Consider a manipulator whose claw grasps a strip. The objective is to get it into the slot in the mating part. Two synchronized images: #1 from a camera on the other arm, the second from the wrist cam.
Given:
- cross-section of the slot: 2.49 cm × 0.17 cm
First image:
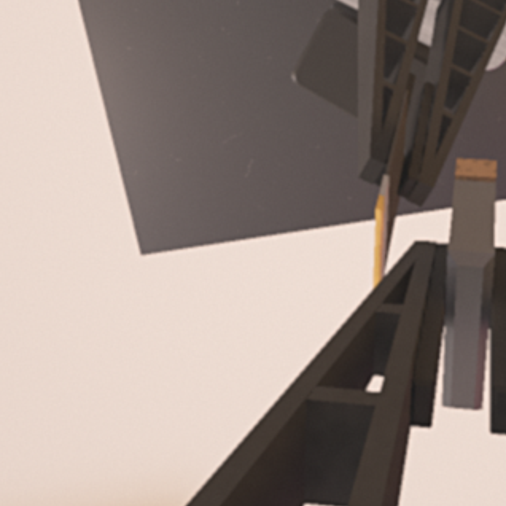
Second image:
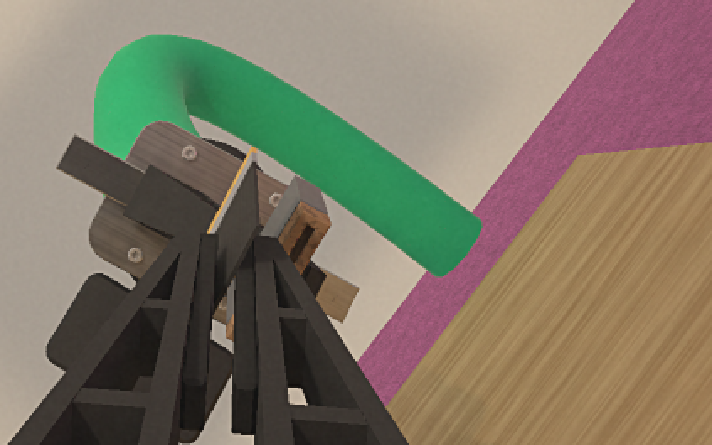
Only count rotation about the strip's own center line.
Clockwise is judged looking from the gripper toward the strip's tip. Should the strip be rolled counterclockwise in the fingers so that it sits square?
Yes
